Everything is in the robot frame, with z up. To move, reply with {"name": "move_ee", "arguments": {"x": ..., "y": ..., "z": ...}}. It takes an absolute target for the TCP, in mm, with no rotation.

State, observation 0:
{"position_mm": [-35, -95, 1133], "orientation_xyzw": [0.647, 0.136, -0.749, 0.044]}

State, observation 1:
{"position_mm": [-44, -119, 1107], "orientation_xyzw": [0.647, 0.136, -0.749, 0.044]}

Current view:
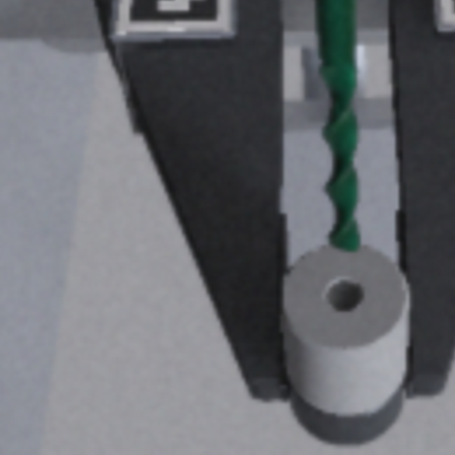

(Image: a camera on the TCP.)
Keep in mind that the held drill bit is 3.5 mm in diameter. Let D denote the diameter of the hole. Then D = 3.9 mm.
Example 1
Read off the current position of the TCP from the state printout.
[-44, -119, 1107]
